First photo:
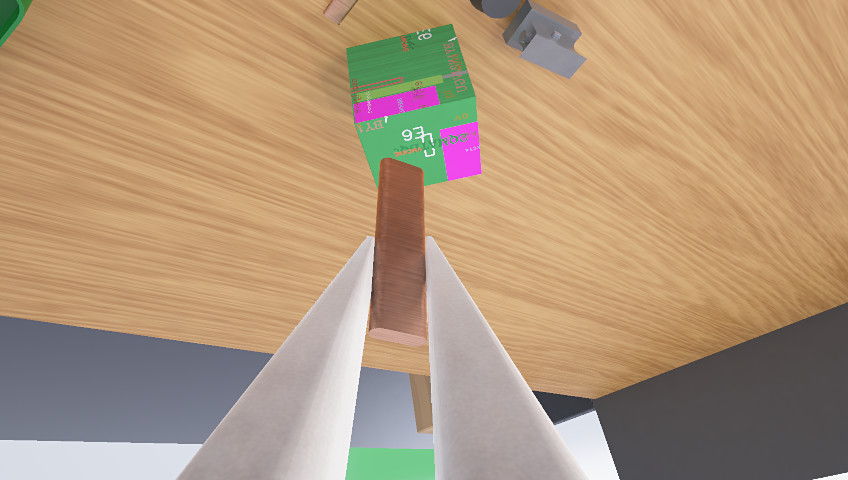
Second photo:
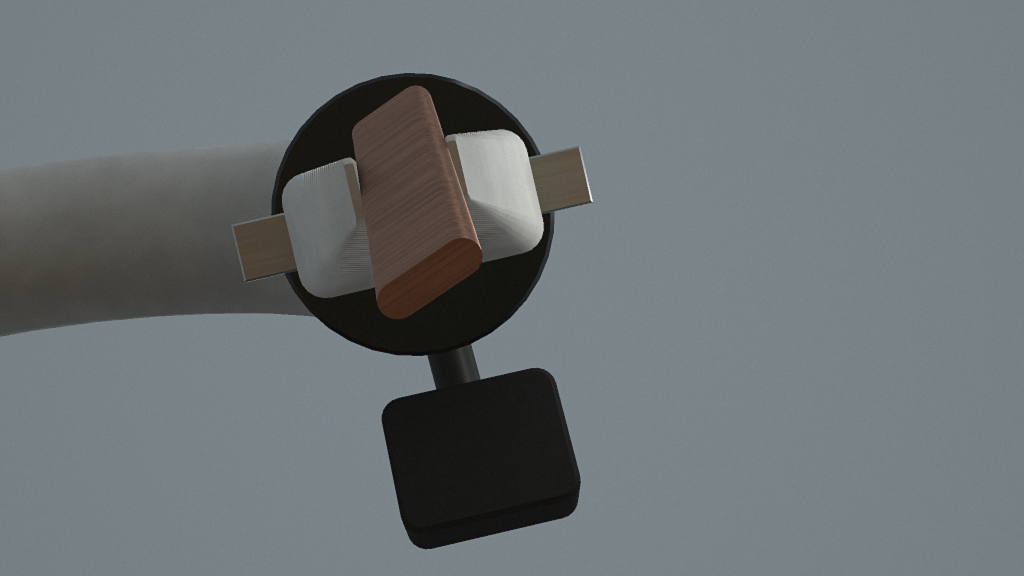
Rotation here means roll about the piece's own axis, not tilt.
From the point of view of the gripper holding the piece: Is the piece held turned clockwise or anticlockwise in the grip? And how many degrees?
Clockwise, 23°
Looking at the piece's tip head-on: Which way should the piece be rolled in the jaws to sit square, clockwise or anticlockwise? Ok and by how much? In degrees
Clockwise, 23°
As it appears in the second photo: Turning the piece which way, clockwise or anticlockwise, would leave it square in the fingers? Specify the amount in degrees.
Clockwise, 23°
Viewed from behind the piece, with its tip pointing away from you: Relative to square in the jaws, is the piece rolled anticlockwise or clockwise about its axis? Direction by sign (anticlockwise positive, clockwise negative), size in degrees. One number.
-23
